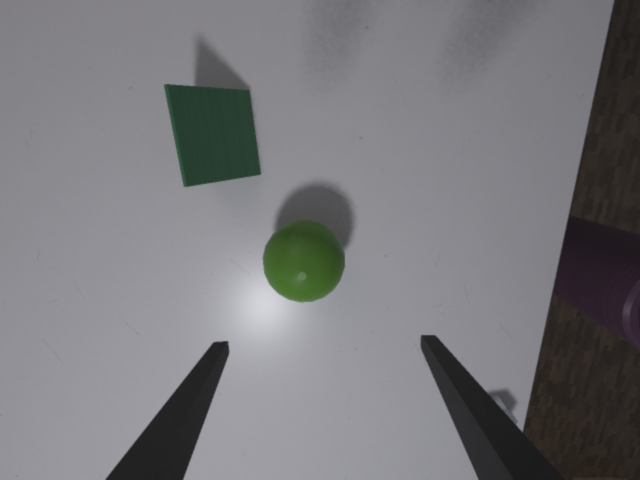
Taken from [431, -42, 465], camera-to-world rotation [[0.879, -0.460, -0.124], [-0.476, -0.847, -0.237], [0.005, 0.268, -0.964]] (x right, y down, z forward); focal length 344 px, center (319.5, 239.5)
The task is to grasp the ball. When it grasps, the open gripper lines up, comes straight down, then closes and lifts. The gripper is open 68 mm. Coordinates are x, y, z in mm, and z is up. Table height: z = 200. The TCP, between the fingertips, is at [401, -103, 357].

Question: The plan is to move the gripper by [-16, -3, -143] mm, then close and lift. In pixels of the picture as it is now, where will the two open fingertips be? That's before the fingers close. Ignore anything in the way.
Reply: [260, 252] and [349, 249]

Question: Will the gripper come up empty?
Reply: No.

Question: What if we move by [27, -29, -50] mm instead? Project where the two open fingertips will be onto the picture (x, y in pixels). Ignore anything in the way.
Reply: [330, 312] and [465, 308]

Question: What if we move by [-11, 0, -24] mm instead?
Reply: [220, 325] and [380, 320]

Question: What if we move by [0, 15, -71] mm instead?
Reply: [246, 251] and [371, 247]

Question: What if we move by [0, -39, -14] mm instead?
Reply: [286, 398] and [448, 393]

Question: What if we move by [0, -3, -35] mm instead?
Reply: [252, 308] and [401, 304]

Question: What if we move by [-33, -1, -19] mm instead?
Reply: [174, 355] and [336, 350]

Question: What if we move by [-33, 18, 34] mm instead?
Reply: [49, 422] and [312, 414]
